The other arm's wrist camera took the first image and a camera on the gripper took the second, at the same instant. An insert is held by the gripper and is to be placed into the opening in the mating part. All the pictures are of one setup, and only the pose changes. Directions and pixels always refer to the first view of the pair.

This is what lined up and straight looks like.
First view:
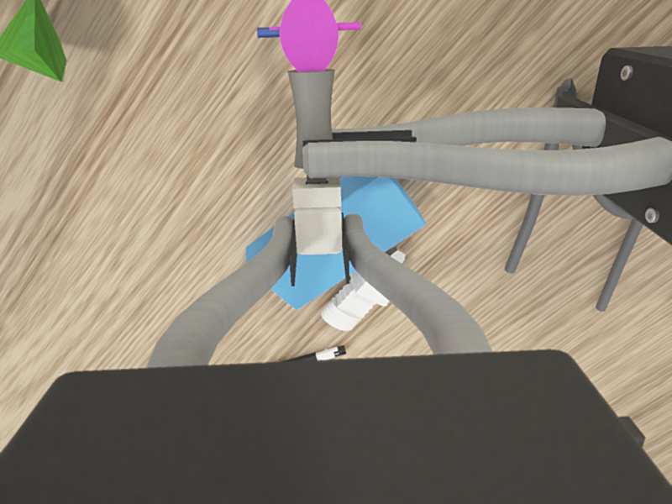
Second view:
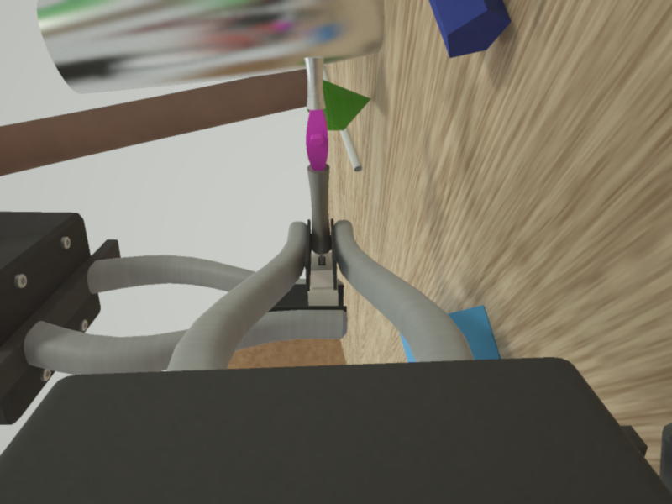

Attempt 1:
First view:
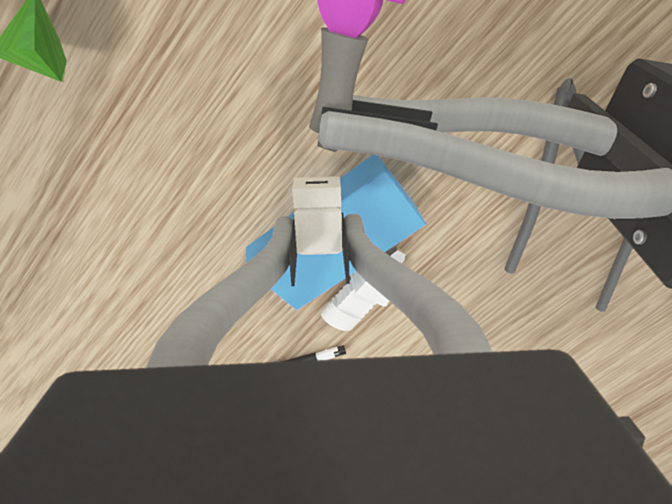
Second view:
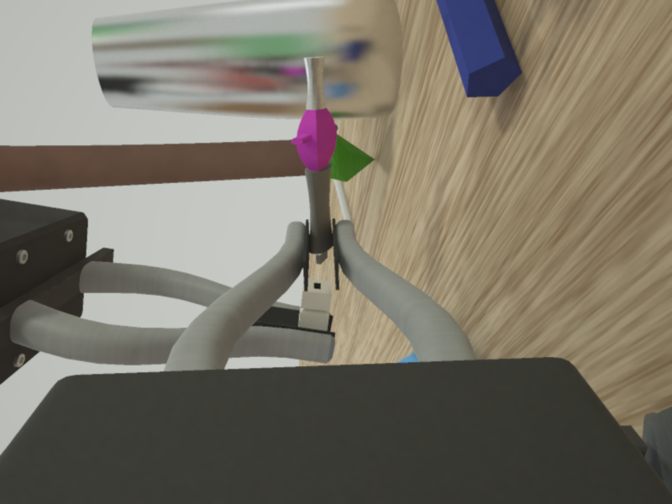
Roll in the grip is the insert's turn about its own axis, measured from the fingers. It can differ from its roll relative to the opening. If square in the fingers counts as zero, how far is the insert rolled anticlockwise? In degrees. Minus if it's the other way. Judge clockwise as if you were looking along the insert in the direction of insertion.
-24
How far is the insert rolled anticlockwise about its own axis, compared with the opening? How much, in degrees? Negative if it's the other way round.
-24
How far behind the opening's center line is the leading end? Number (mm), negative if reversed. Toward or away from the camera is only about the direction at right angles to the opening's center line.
+0.4
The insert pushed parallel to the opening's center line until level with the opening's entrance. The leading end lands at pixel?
(328, 181)

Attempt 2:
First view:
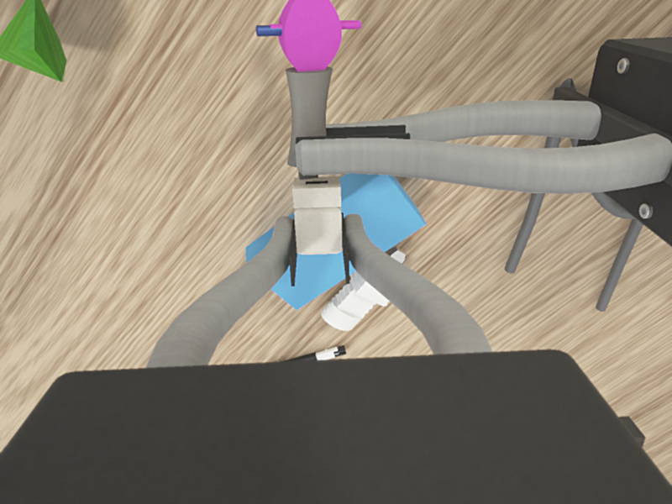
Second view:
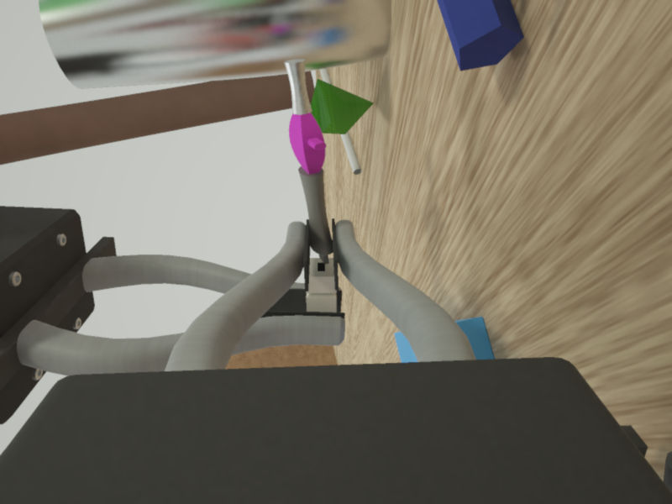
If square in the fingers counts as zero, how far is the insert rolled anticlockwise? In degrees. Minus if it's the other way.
+19
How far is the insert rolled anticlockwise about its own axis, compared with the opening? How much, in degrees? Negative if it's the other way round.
+19
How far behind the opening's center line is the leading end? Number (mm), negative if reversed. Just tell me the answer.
+1.3
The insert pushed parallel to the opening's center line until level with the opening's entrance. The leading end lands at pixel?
(308, 181)

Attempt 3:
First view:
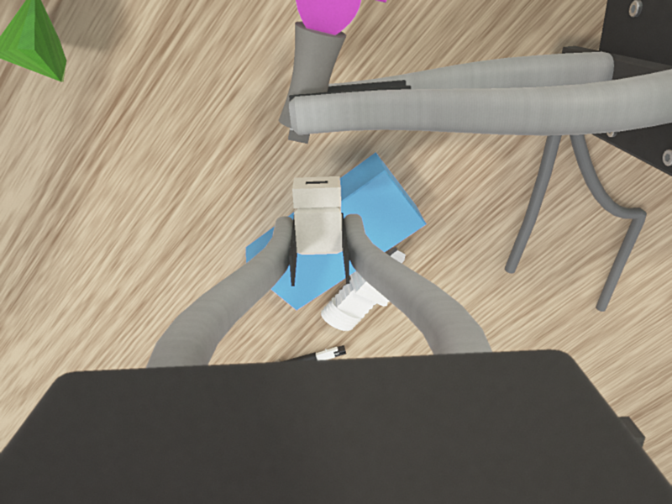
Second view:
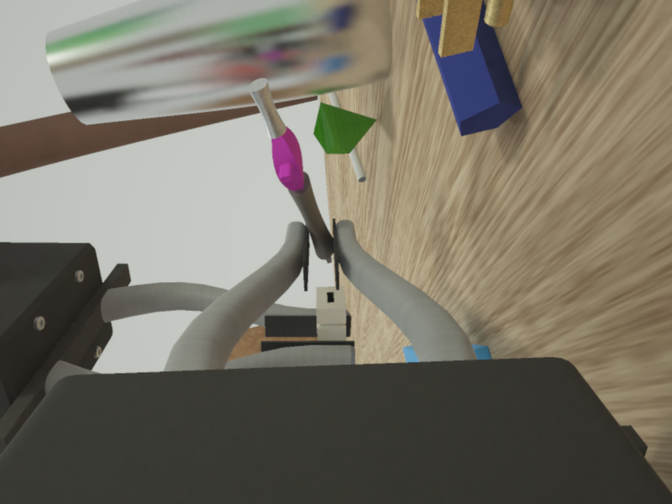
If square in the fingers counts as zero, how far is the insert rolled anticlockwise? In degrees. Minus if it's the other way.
+2
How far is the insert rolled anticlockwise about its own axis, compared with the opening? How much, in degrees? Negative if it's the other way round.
0
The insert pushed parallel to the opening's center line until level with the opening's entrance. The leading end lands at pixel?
(300, 182)

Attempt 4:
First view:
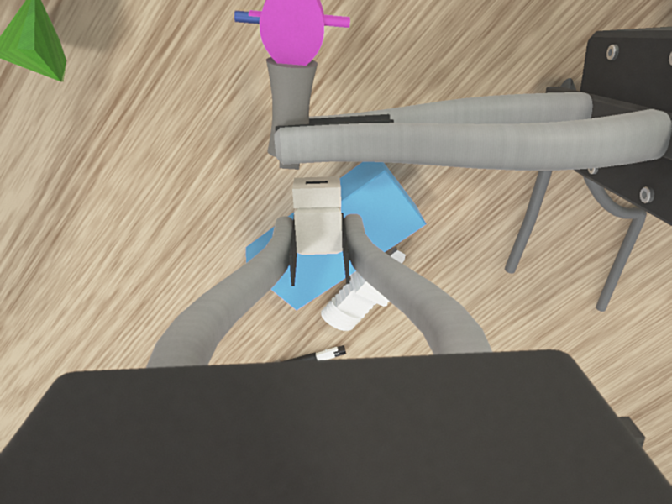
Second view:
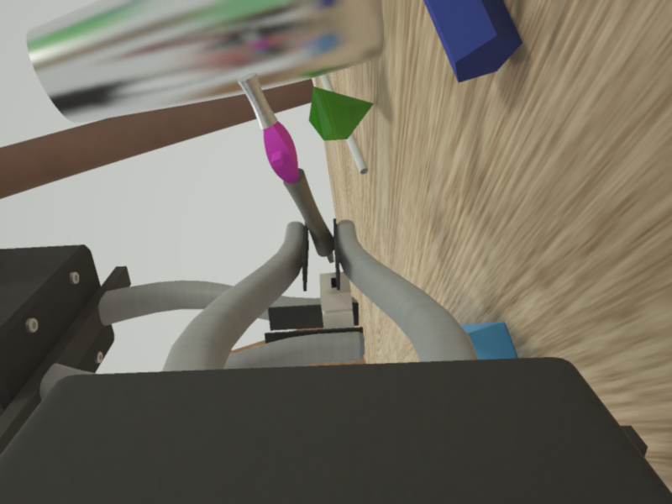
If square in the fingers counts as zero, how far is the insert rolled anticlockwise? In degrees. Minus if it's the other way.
+1
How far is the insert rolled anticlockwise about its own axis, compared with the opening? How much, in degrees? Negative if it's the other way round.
0
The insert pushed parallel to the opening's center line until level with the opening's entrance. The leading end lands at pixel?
(290, 183)
